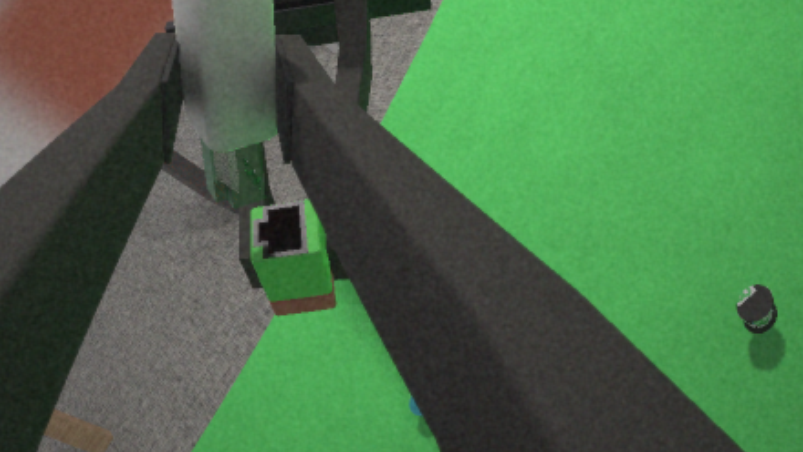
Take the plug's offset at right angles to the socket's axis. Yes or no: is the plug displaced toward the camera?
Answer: No
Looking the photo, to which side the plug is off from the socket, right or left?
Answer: Left
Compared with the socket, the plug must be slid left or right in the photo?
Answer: Right
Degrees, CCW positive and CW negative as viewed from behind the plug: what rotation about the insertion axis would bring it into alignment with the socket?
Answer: -26.4°
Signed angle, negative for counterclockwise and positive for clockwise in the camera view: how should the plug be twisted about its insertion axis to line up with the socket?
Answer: 26.4°
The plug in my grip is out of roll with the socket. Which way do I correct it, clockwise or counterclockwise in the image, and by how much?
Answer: Clockwise, by 26.4°.
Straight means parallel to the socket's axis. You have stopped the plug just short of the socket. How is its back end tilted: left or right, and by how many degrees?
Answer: Right, 11.1°
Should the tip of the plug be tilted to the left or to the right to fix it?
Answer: The tip should be tilted to the right.
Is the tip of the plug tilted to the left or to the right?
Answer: The tip is tilted to the left.
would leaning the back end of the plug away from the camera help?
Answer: no
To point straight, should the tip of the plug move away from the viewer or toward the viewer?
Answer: away
